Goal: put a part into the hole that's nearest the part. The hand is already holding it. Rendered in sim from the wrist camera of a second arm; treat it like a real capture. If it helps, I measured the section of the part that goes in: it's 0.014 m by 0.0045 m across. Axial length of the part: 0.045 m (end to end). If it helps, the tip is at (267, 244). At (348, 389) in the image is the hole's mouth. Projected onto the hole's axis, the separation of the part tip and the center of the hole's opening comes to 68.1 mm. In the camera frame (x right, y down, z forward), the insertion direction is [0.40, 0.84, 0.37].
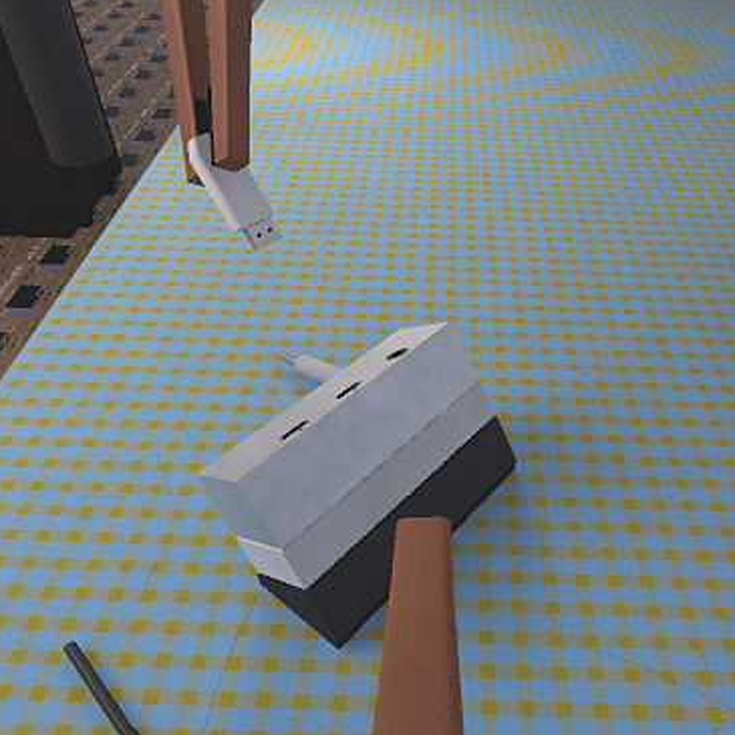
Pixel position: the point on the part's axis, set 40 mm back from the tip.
(210, 150)
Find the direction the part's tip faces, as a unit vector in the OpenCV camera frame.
[0.48, 0.83, 0.27]
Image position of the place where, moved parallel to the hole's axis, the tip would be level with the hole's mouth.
(343, 389)
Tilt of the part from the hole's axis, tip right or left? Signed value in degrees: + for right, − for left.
4
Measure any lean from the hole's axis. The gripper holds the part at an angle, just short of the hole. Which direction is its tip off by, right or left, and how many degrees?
Right, 4 degrees
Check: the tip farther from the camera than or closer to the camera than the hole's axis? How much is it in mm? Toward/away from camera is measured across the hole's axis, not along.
Hard to tell from this view: probably between 1.0 mm farther and 15.0 mm farther. A closer look or another angle would help.
